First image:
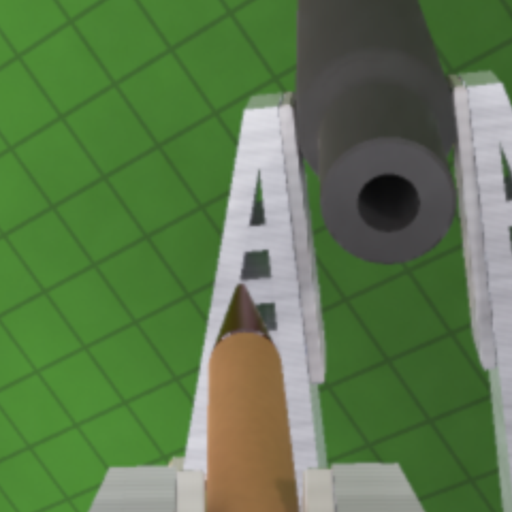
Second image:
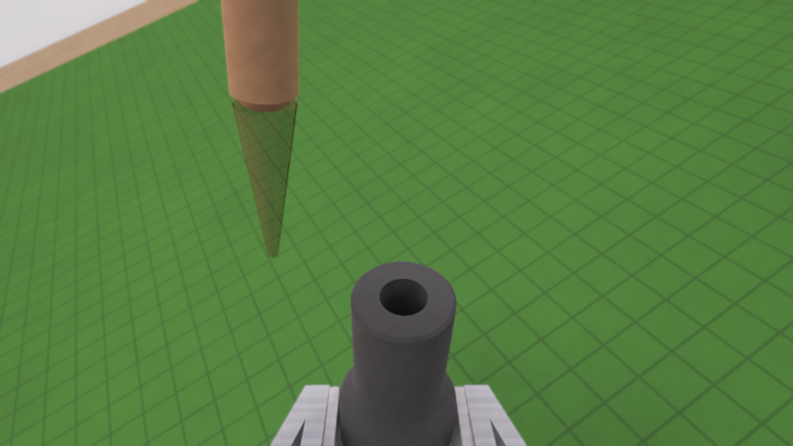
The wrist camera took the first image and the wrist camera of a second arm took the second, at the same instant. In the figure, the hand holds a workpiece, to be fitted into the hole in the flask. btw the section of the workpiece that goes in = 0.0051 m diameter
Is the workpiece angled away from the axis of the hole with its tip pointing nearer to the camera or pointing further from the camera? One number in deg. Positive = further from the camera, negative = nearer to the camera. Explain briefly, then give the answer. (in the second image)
If it were straight, the workpiece would be seen about 47° from end-on
It's seen about 52° from end-on
Its tail end leans 52 - 47 = 5° further from the camera, so its tip points nearer to the camera
Answer: -5
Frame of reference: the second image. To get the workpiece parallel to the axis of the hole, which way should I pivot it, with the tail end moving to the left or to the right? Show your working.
Tip at (272, 254)
20 mm back along its center line: (262, 47)
If it were straight, that would be at (235, 55)
The difference has a component of 24.0 px to the right
At about 13.78 px/mm, that's 24.0 / 13.78 = 1.7 mm
Its tail end leans asin(1.7 / 20) = 5° that way, so its tip points to the left
Answer: left
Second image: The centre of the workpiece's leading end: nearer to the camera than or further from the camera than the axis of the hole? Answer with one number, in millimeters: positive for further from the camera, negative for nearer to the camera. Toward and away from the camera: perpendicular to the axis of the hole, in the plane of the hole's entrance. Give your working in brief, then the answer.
The second image: tip at (272, 254), hole at (403, 296)
The first image: tip at (241, 289), hole at (388, 203)
Let g be the gap along the axis, d the offset away from the second image's camera, and s the offset to the right in the second image
s ≈ -13.6 mm
In the second image it looks 3.3 mm out along the axis: 0.66 g + 0.74 d + 0.14 s = 3.3
In the first image it looks 5.3 mm out along the axis: 0.38 g - 0.92 d - 0.06 s = 5.3
Solving: g = 9.1 mm, d = -1.1 mm
Answer: -1.1
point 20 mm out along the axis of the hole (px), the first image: (404, 304)
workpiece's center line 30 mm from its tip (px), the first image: (249, 453)
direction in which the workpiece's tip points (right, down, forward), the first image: [-0.02, -0.14, 0.99]
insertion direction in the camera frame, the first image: [0.04, -0.25, 0.97]
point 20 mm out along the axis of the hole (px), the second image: (412, 147)
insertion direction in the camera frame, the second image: [-0.02, 0.77, 0.64]
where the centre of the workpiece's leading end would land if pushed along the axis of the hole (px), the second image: (283, 313)
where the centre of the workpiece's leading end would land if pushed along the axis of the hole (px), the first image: (245, 244)
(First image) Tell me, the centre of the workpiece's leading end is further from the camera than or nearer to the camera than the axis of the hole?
further
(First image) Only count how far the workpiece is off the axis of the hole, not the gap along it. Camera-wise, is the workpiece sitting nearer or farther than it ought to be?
farther
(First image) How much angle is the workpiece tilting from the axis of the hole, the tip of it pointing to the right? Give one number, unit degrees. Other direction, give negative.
-4
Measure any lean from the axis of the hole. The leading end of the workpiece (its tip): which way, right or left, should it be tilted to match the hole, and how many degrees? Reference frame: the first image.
Right, 4°
